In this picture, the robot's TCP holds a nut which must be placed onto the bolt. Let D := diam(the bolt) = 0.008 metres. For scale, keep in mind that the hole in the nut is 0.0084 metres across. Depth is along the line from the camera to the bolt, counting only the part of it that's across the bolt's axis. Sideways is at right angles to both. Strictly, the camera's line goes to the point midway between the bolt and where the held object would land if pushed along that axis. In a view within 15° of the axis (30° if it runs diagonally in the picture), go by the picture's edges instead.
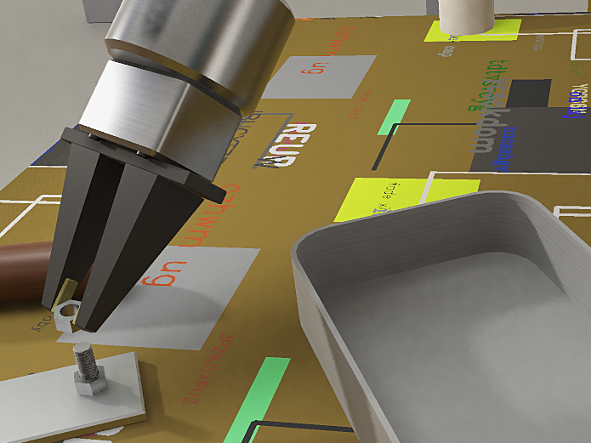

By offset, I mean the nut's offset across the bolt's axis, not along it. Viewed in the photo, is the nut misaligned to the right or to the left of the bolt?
Left
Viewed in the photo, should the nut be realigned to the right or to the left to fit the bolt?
Right
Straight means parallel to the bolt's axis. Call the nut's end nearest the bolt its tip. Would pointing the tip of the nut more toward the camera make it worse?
No
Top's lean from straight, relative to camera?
7° toward the camera.
